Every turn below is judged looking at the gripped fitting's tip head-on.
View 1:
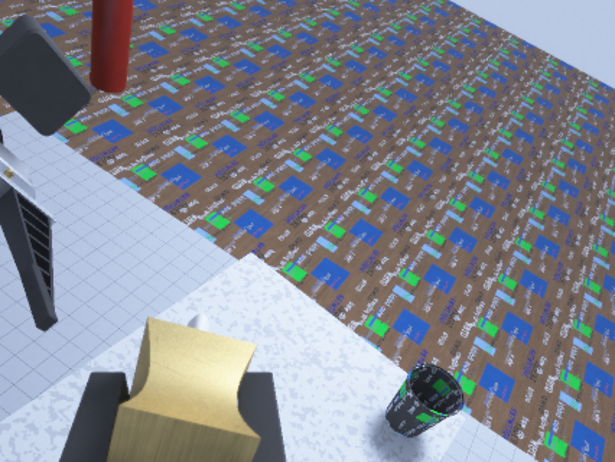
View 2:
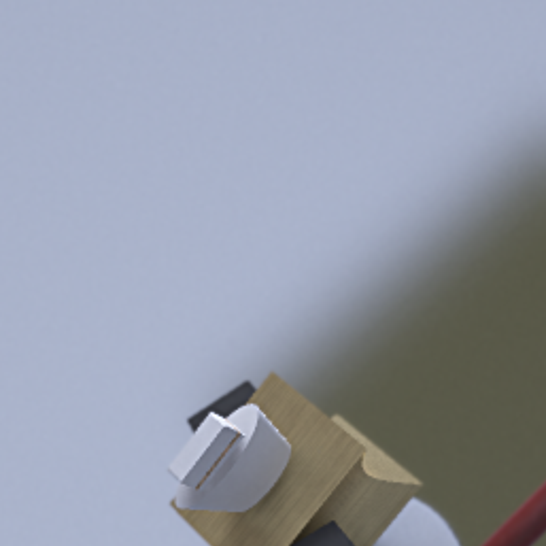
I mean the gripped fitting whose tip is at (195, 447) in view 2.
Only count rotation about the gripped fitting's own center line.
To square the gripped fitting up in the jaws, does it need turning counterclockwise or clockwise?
clockwise

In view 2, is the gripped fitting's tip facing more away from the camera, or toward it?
toward
